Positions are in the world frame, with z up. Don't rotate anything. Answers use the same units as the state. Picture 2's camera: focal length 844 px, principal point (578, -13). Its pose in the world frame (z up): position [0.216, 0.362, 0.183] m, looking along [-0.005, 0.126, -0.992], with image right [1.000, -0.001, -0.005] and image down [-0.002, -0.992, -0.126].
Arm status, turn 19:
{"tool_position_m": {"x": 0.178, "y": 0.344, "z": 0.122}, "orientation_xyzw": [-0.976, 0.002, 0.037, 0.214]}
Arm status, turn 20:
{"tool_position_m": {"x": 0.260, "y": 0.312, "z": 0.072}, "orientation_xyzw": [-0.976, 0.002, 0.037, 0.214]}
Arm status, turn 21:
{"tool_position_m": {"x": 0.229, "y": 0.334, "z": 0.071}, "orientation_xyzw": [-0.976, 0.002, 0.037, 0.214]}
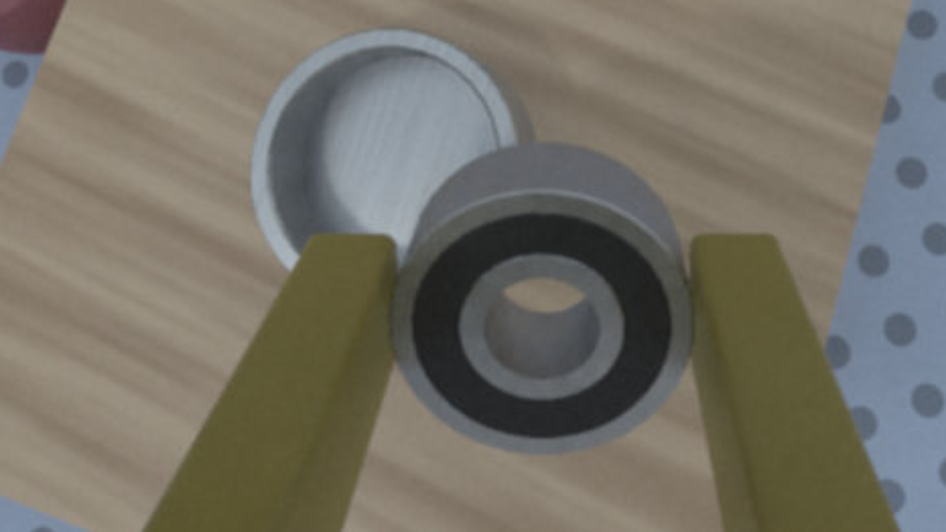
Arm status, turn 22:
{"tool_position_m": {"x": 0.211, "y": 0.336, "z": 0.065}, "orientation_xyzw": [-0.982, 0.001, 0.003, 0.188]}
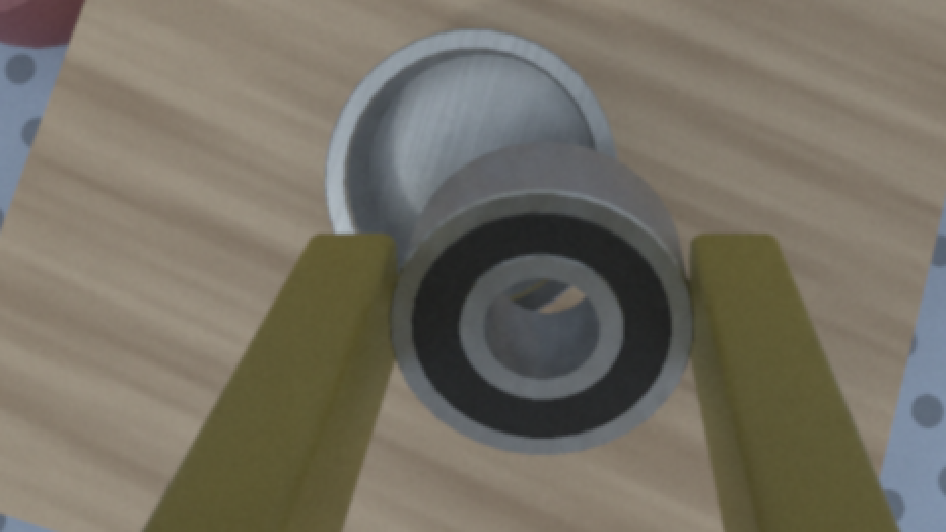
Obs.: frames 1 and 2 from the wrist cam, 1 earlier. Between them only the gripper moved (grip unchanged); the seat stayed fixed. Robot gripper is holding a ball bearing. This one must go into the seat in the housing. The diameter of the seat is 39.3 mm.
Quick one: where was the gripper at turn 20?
{"x": 0.260, "y": 0.312, "z": 0.072}
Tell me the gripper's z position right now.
0.065 m
